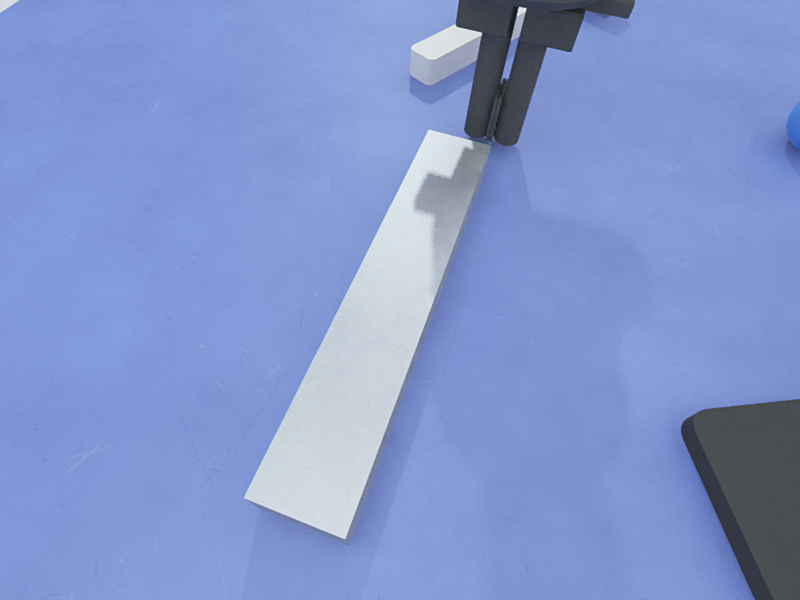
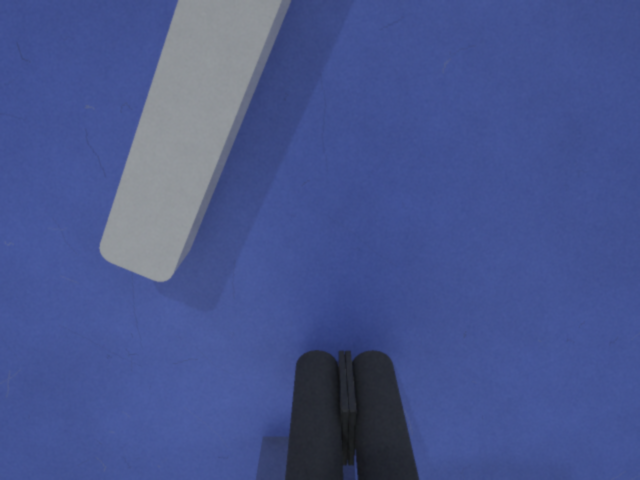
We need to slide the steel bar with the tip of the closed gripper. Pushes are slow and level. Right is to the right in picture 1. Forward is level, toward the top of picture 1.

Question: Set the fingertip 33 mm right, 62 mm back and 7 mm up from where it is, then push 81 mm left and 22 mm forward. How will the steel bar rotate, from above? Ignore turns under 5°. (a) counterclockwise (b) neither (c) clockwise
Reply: a
